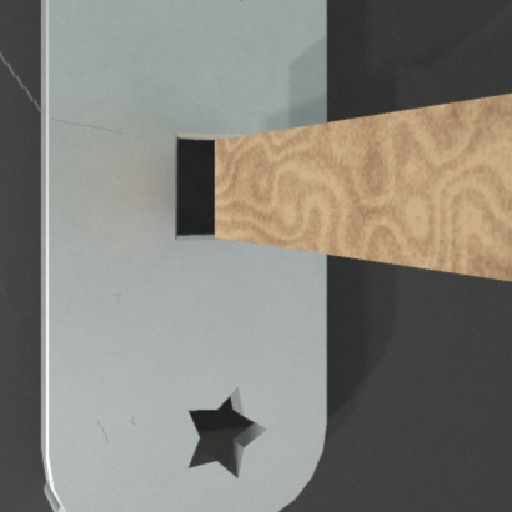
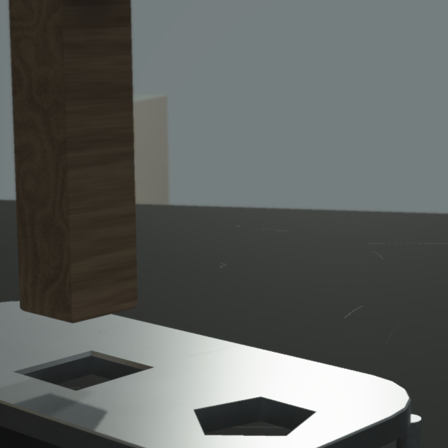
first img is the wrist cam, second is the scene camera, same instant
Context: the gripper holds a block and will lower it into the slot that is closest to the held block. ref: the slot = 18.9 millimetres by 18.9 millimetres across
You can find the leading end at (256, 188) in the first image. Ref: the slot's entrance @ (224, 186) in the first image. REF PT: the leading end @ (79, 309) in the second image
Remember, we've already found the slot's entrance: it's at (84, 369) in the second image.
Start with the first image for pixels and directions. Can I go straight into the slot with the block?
Yes. It's lined up and straight, so push it straight in.
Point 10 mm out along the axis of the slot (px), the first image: (247, 186)
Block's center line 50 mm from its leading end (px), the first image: (456, 188)
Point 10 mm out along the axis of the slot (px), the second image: (82, 323)
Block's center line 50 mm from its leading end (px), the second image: (72, 68)
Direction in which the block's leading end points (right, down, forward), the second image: [0.00, 0.99, 0.14]
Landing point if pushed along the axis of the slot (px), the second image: (81, 369)
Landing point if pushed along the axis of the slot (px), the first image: (226, 188)
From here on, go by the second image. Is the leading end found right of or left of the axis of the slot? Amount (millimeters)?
Left, 0.6 mm
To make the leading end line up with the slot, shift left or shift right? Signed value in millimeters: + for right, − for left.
0.6
